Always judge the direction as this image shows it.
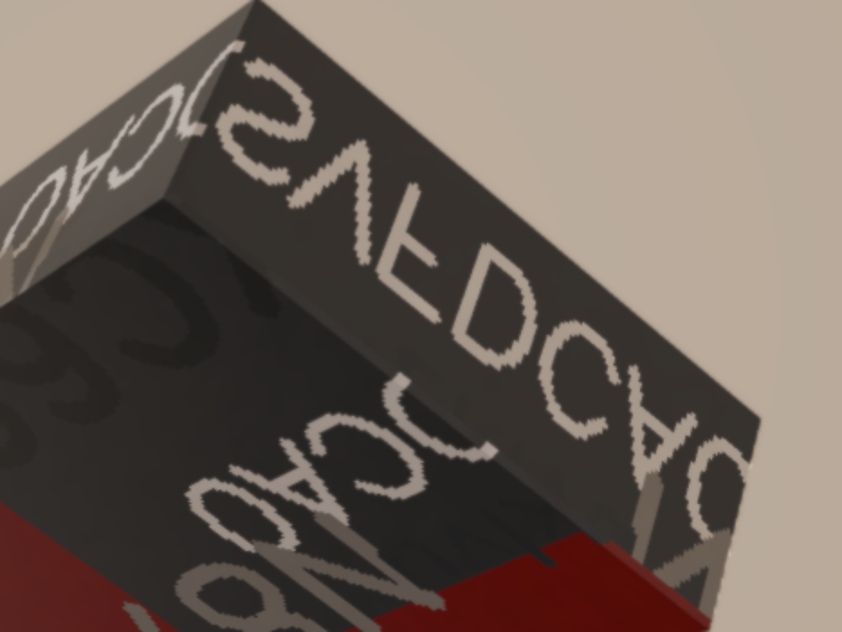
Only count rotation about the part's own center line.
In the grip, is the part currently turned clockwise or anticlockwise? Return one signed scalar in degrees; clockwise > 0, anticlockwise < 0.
22
